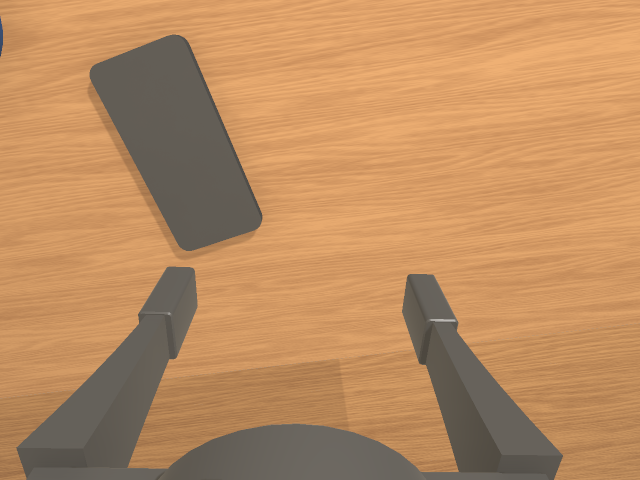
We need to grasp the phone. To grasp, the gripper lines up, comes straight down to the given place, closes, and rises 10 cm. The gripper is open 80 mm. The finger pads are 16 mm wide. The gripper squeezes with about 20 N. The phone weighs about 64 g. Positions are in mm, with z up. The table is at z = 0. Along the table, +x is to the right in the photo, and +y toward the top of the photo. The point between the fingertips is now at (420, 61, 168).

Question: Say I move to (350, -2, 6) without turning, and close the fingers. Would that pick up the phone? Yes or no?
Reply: No

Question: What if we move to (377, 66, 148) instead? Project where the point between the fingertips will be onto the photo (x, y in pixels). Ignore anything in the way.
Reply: (199, 256)

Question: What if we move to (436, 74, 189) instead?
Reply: (347, 289)
